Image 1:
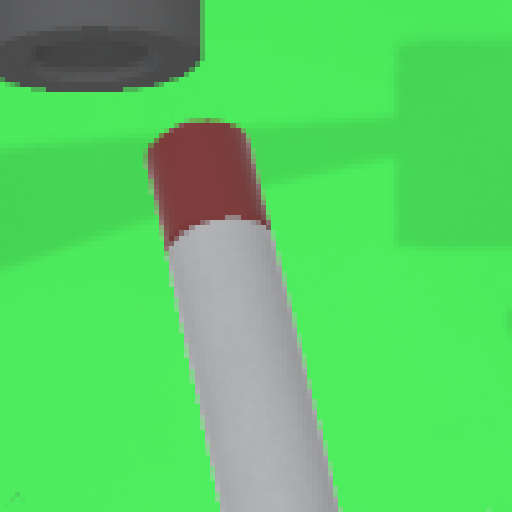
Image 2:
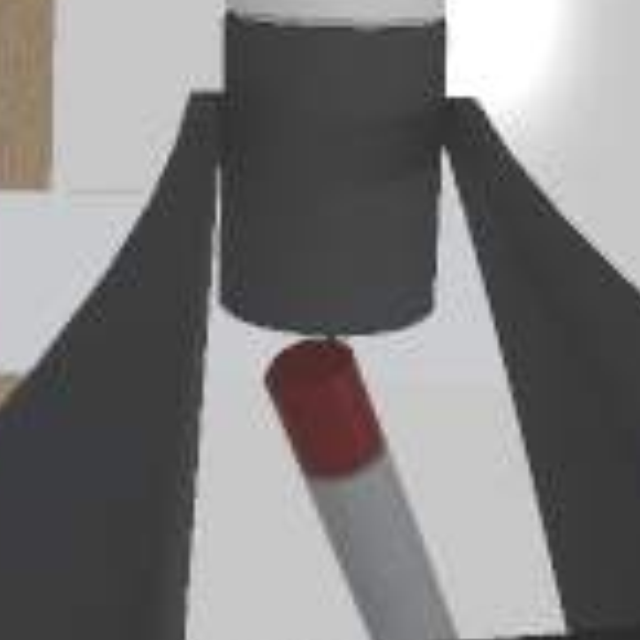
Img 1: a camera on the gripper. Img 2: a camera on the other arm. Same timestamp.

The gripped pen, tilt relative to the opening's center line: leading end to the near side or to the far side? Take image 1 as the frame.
far side
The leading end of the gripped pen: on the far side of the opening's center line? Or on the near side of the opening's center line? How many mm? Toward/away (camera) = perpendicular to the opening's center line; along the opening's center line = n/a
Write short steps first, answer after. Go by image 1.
Image 1: leading end at (196, 144), opening at (90, 61)
Image 2: leading end at (305, 358), opening at (325, 304)
Let g be the gap along the axis, d the offset away from image 1's camera, and s the offset to the right in image 1
s ≈ 9.9 mm
In image 1 it looks 8.3 mm out along the axis: 0.94 g + 0.33 d - 0.01 s = 8.3
In image 2 it looks -1.9 mm across the axis (right is positive): -0.99 d - 0.16 s = -1.9
Solving: g = 8.8 mm, d = 0.3 mm
=> 0.3 mm to the far side
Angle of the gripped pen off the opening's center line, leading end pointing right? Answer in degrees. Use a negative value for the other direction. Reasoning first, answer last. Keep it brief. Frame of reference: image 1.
Leading end at (196, 144)
30 mm back along its center line: (255, 400)
If it were straight, that would be at (197, 444)
The difference has a component of 52.7 px right
At about 11.09 px/mm, that's 52.7 / 11.09 = 4.8 mm
Its tail end leans asin(4.8 / 30) = 9° that way, so its leading end points left
=> -9
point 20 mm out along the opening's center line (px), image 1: (90, 254)
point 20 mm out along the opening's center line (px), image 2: (317, 493)
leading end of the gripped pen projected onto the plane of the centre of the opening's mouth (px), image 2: (308, 277)
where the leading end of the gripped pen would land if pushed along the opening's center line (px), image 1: (196, 61)
